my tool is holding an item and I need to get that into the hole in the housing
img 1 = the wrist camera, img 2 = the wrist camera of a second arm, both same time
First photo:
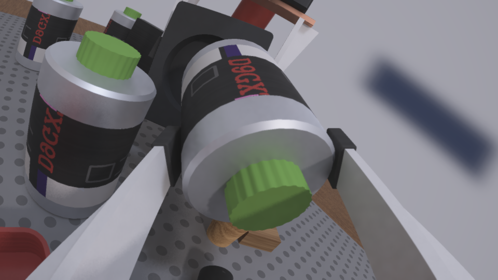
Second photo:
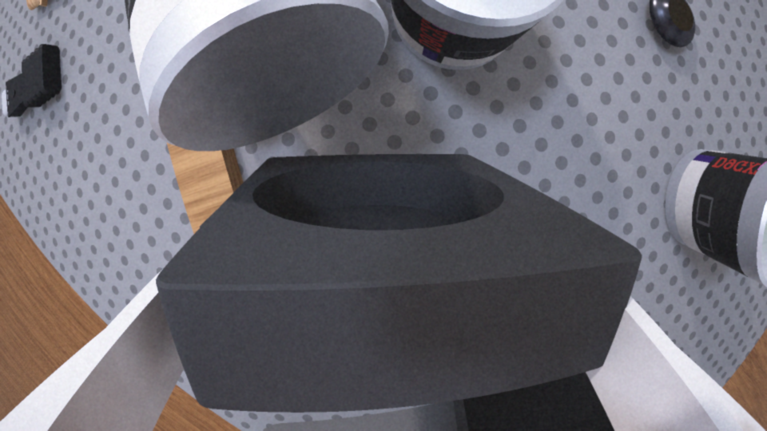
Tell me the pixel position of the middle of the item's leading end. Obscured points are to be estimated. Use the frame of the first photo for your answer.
(230, 84)

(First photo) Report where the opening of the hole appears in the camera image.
(201, 75)

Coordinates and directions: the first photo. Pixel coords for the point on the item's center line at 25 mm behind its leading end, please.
(237, 104)

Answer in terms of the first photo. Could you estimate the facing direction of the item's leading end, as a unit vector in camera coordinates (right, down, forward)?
[-0.21, -0.66, 0.72]

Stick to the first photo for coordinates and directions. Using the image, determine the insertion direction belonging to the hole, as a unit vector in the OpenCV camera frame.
[0.02, -0.19, 0.98]

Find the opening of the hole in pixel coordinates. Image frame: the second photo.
(378, 184)

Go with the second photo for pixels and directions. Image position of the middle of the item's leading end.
(276, 90)

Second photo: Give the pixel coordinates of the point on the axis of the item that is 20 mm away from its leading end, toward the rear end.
(252, 33)

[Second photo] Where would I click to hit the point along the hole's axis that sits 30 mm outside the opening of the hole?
(378, 74)

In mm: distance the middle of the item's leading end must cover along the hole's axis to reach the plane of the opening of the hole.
26.4 mm

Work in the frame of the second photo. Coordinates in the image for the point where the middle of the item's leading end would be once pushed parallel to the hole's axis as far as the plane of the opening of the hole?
(281, 189)

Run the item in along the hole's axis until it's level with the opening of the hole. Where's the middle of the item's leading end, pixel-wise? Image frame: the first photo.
(233, 85)

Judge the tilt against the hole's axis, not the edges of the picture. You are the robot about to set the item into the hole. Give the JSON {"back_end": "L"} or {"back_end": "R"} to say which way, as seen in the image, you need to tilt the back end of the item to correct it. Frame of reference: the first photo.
{"back_end": "L"}

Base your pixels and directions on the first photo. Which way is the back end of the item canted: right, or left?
It's canted right.

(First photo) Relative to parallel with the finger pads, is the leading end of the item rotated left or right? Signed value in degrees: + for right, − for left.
-13

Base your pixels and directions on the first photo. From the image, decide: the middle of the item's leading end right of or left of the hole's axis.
Right

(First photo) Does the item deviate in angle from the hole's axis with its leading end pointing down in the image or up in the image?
Up

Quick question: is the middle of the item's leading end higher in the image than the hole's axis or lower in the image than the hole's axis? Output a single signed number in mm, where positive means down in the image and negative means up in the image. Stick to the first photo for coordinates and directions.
8.0
